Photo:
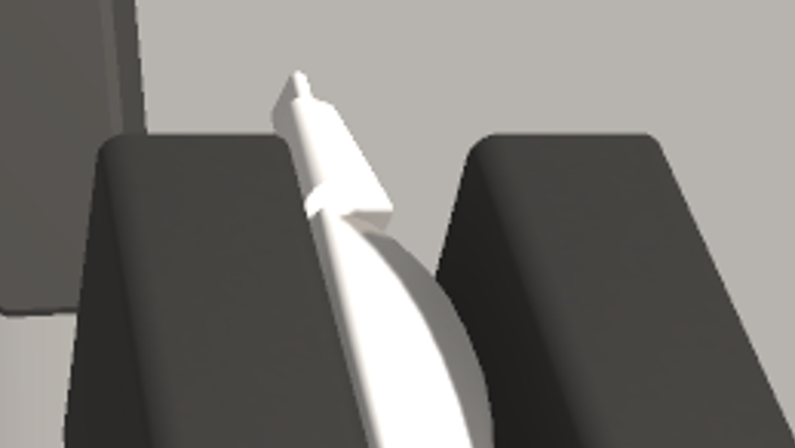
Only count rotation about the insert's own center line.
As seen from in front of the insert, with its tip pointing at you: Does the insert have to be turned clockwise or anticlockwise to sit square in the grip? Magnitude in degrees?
Clockwise, 18 degrees

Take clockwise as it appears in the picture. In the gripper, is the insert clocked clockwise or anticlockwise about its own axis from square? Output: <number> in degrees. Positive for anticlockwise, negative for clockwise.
-18
